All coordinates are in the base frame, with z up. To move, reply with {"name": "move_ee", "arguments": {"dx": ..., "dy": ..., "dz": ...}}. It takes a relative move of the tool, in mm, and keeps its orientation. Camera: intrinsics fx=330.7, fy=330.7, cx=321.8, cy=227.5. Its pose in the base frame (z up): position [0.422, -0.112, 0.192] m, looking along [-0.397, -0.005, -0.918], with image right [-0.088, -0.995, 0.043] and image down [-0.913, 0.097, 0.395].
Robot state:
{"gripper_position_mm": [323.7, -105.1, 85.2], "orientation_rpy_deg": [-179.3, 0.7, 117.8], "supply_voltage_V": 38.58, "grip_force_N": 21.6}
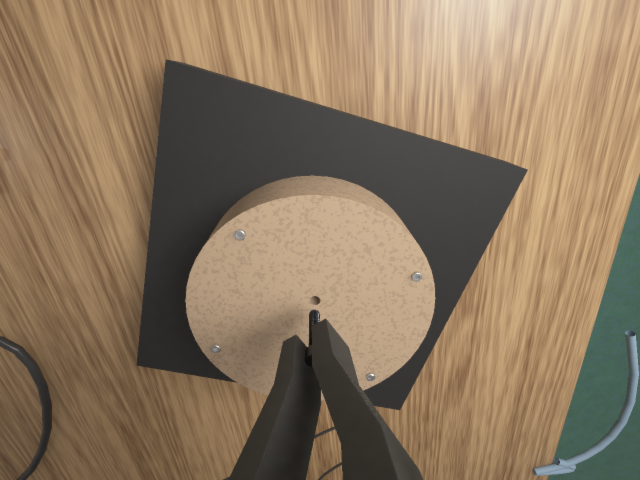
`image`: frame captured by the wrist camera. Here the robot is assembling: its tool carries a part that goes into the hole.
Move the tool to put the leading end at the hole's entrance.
{"name": "move_ee", "arguments": {"dx": -0.6, "dy": -0.4, "dz": -10.7}}
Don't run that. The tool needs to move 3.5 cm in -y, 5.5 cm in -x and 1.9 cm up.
{"name": "move_ee", "arguments": {"dx": -55.0, "dy": -35.0, "dz": 19.0}}
